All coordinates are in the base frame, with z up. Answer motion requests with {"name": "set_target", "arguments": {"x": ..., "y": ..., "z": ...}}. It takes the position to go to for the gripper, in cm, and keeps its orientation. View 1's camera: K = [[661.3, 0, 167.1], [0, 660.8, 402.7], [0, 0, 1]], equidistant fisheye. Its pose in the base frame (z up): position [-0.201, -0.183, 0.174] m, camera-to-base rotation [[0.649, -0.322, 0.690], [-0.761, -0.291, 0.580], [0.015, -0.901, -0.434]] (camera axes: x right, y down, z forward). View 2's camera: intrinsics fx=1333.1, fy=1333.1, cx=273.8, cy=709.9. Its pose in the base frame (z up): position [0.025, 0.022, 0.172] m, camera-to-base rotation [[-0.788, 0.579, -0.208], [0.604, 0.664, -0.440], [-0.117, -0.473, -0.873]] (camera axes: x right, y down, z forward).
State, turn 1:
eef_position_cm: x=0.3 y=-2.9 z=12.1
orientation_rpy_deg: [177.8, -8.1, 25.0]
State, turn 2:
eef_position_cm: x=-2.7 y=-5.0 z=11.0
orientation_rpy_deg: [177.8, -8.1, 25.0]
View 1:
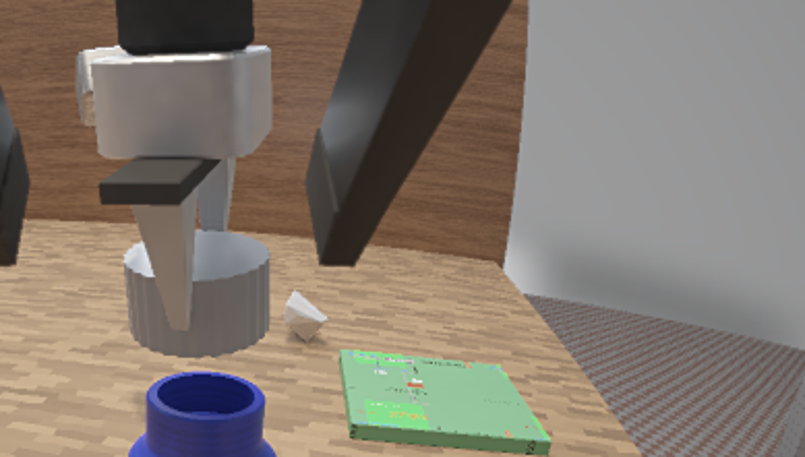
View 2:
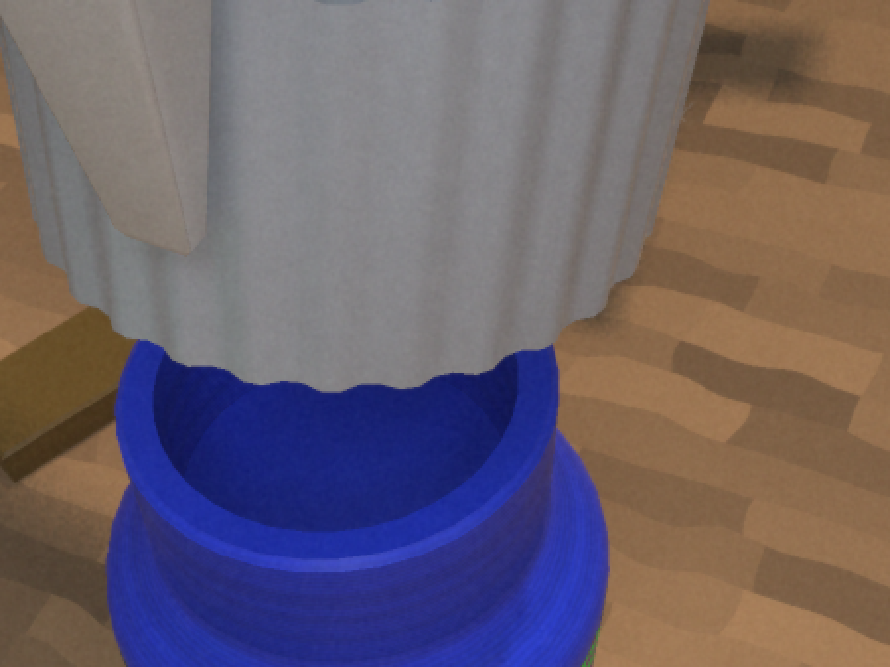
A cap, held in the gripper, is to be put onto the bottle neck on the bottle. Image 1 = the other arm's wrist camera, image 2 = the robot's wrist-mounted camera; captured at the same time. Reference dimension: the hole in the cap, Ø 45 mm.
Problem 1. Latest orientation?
[177.8, -8.1, 25.0]

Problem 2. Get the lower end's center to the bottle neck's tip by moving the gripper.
{"name": "set_target", "arguments": {"x": -2.6, "y": -5.4, "z": 8.4}}

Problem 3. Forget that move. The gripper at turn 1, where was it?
x=0.3 y=-2.9 z=12.1
